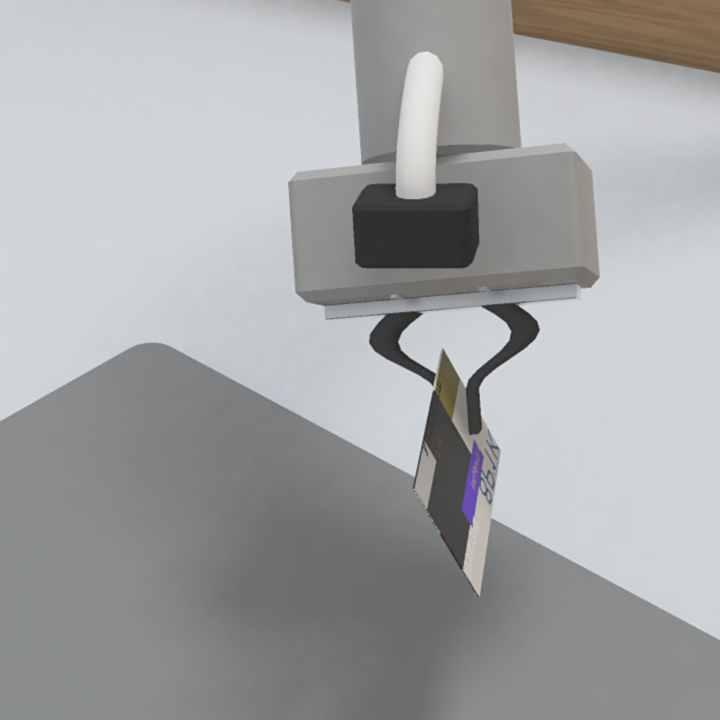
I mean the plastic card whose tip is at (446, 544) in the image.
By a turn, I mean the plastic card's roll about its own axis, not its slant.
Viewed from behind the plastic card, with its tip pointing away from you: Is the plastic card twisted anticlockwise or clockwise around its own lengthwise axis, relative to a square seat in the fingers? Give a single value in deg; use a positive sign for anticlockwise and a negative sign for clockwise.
-15
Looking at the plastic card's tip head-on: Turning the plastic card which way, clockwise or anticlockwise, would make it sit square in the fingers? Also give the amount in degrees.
clockwise, 15°
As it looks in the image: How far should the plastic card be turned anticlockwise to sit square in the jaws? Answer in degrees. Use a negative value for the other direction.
-15
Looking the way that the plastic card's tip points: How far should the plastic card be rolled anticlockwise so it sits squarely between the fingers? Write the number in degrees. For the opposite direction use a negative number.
+15
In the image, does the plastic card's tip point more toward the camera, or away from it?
toward
